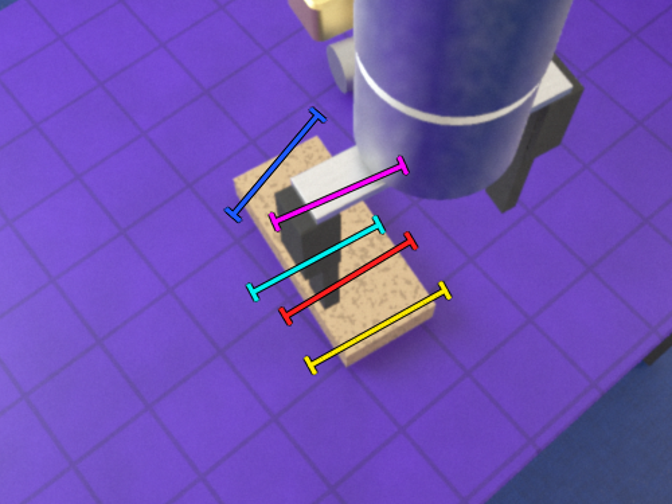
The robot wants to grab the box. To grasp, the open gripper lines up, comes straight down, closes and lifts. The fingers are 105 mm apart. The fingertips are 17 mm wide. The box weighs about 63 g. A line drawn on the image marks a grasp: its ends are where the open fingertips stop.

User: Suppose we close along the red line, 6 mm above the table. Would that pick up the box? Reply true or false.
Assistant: true
